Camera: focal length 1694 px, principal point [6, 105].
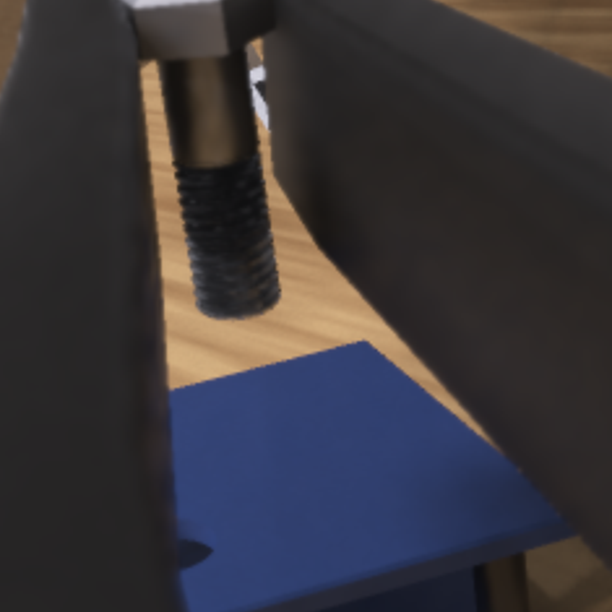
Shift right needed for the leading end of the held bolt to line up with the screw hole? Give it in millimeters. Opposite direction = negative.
-9.8

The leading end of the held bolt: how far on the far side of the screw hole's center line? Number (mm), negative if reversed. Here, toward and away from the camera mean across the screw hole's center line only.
-0.6

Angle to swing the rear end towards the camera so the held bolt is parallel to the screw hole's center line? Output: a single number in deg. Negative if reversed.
-3.8
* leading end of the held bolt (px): [238, 301]
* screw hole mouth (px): [166, 545]
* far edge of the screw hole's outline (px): [164, 519]
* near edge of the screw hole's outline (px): [169, 572]
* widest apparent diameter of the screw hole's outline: 100 px
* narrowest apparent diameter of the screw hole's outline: 53 px
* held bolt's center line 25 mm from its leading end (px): [199, 42]
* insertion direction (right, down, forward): [0.16, 0.95, 0.27]
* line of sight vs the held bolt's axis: 63.0°
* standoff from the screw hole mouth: 24.1 mm
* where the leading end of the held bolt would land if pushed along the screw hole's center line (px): [270, 536]
